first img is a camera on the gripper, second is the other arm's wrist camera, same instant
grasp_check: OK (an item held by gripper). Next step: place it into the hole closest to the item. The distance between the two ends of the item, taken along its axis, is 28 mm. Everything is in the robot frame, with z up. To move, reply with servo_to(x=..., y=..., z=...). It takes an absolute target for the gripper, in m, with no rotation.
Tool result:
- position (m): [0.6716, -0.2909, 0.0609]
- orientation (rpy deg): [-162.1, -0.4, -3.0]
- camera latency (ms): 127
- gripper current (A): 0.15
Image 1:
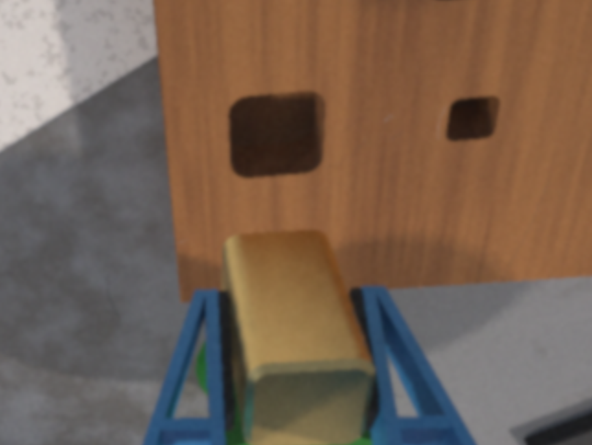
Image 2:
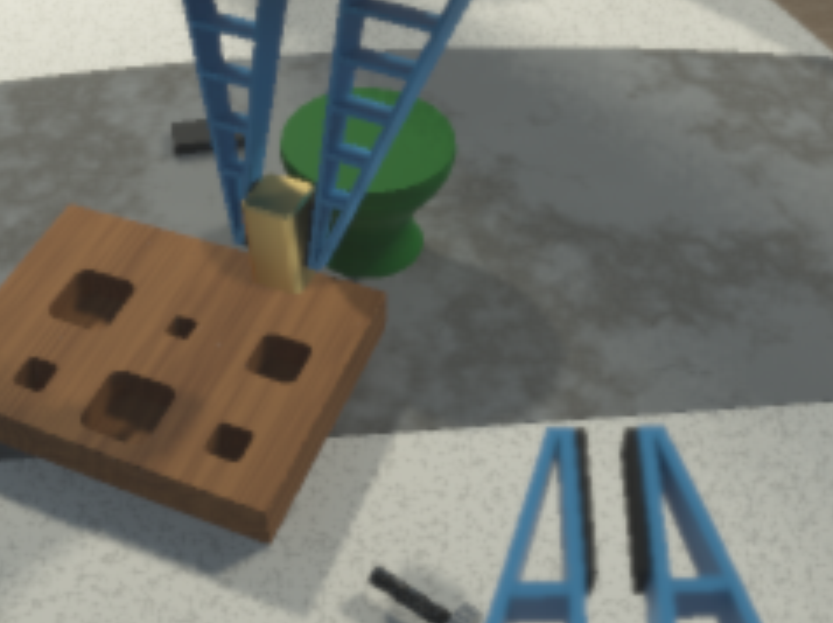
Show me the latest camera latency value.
127 ms

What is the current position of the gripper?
[0.6716, -0.2909, 0.0609]
